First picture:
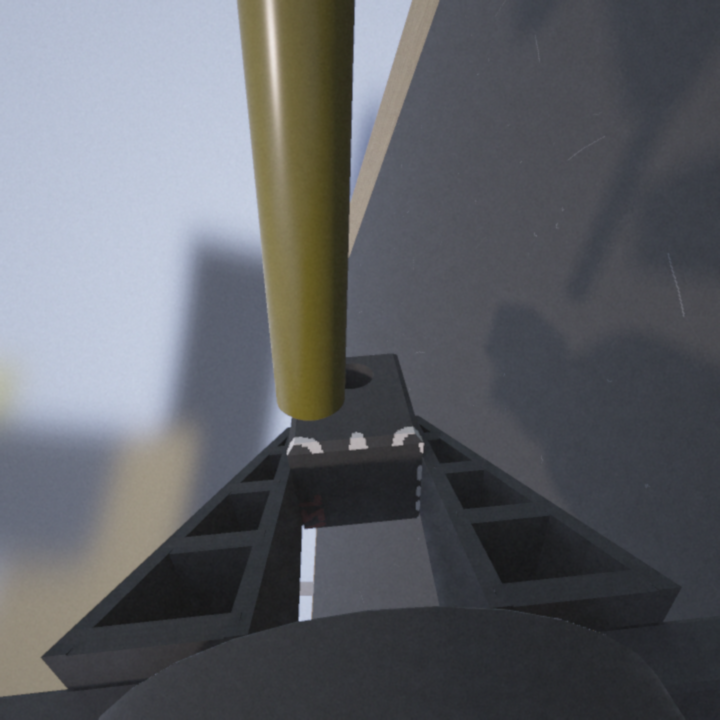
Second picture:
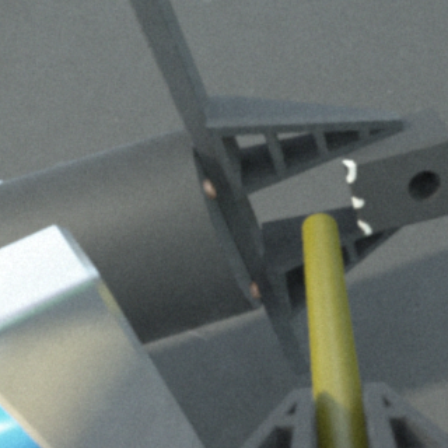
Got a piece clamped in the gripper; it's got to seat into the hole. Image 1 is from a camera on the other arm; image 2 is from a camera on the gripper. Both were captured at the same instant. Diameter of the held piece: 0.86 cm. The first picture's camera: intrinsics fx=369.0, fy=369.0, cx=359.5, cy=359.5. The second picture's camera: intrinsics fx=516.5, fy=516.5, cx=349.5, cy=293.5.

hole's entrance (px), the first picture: (351, 375)
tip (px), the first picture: (311, 401)
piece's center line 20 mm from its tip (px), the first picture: (305, 243)
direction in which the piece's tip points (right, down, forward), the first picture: [-0.04, 0.84, 0.54]
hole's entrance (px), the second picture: (425, 186)
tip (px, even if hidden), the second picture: (319, 226)
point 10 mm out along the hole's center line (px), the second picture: (432, 203)
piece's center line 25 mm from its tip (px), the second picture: (326, 293)
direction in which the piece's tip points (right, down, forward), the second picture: [-0.10, -0.67, 0.73]
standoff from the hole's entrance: 18 mm
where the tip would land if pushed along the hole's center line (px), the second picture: (317, 194)
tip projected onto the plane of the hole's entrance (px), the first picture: (325, 489)

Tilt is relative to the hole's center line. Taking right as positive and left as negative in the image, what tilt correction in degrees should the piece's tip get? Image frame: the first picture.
6°

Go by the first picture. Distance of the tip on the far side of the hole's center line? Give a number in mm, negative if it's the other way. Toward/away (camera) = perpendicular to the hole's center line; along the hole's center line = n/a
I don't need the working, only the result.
-29

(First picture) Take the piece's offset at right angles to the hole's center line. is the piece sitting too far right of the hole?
no

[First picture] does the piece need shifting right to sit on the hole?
yes

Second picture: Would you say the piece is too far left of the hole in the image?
Yes

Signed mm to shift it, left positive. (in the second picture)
-30 mm
